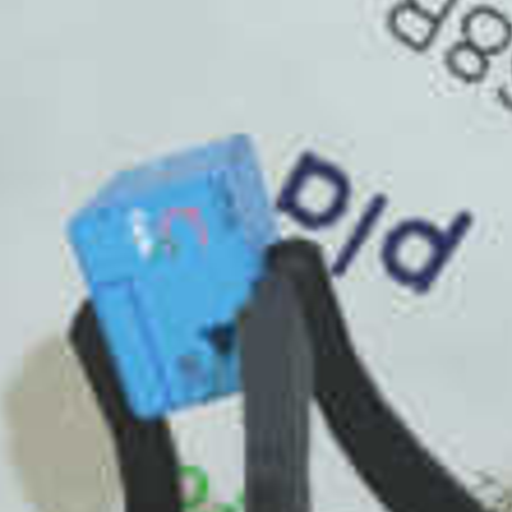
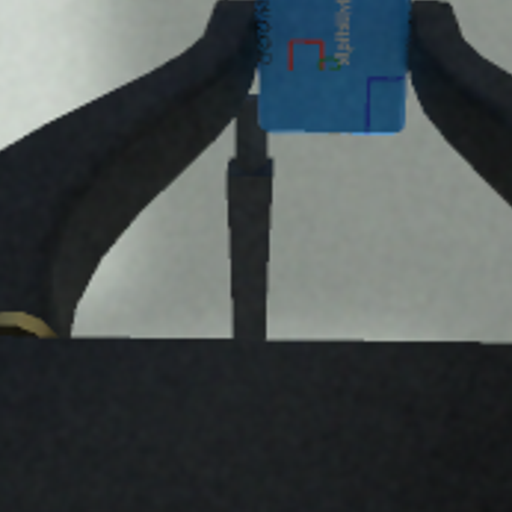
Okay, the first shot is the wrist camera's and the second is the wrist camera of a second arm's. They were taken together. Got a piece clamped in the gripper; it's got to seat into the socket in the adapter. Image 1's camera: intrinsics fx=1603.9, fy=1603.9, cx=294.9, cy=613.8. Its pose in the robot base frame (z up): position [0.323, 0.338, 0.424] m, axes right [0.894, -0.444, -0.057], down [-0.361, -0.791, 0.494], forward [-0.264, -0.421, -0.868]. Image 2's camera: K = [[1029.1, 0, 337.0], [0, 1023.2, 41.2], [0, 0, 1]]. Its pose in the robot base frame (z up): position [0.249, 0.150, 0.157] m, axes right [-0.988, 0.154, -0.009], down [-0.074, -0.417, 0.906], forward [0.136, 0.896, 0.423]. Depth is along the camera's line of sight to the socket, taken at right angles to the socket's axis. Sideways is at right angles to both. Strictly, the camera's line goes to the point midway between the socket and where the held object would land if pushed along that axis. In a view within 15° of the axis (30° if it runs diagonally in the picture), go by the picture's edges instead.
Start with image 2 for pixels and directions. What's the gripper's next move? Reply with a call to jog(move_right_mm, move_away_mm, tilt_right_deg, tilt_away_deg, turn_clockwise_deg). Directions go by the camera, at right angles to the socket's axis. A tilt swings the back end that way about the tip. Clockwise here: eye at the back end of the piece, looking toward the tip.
jog(8.4, -5.4, 2, 16, -2)
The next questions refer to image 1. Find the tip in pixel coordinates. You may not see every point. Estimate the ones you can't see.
(274, 282)
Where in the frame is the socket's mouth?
(221, 337)
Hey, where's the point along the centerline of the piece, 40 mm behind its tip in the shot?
(277, 469)
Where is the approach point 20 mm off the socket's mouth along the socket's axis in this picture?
(200, 385)
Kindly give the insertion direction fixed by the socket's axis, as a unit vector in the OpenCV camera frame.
[0.07, -0.43, 0.90]
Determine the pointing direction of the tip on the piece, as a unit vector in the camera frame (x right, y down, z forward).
[-0.02, -0.65, 0.76]
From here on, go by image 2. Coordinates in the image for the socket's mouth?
(306, 109)
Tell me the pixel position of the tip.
(251, 96)
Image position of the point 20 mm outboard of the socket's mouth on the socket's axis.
(306, 213)
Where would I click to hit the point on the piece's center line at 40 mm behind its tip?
(249, 327)
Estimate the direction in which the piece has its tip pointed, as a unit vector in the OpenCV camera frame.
[0.02, -0.97, -0.24]
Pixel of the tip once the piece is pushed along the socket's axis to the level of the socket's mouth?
(250, 91)
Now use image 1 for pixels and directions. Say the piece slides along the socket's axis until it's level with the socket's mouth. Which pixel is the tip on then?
(274, 281)
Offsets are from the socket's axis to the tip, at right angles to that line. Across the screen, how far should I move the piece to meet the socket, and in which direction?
3.7 mm to the left
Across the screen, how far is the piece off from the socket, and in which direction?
3.7 mm to the right
